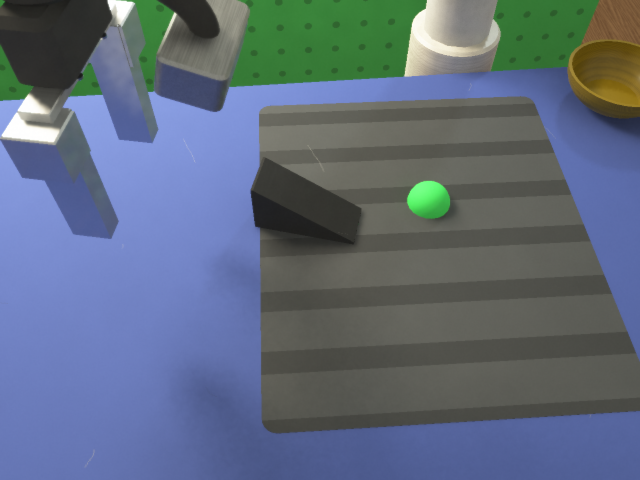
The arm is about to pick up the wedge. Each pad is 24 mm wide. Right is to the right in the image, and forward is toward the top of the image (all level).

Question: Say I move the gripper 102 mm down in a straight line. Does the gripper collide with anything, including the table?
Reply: Yes
